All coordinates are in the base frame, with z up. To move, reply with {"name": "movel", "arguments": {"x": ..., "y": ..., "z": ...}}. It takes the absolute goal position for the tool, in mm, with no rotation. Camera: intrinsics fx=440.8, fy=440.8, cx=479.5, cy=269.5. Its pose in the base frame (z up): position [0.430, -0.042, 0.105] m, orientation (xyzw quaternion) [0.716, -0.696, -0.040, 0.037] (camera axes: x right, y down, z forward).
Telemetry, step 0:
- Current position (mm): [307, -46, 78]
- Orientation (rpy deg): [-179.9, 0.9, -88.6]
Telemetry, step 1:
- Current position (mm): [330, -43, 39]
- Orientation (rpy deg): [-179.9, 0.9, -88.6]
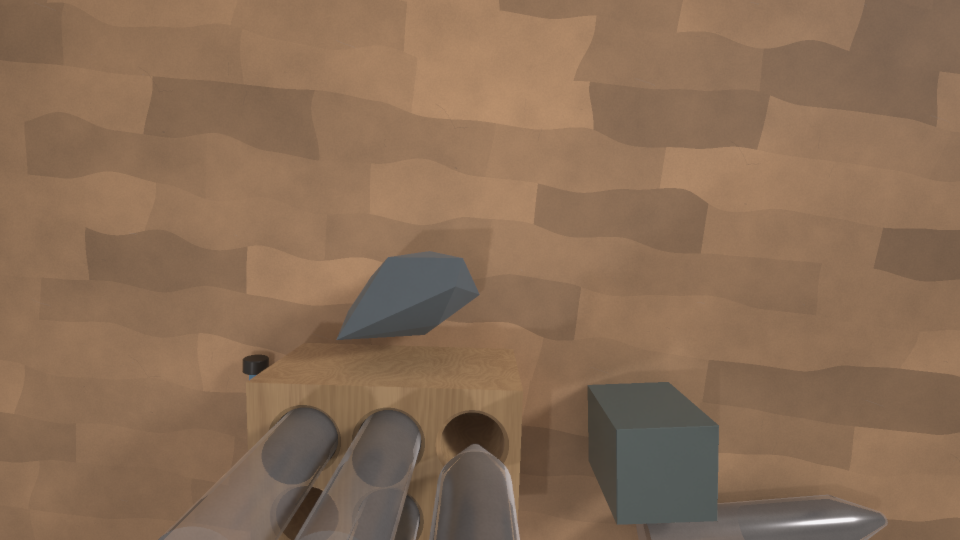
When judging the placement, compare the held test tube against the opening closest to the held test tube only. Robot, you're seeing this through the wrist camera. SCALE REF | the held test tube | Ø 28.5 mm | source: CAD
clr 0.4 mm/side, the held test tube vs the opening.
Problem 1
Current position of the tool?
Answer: [330, -43, 39]

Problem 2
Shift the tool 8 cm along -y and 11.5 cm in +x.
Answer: {"name": "movel", "arguments": {"x": 445, "y": -123, "z": 39}}

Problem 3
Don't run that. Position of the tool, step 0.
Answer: [307, -46, 78]

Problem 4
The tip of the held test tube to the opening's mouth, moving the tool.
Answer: {"name": "movel", "arguments": {"x": 330, "y": -42, "z": 33}}

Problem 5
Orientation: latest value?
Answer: [-179.9, 0.9, -88.6]
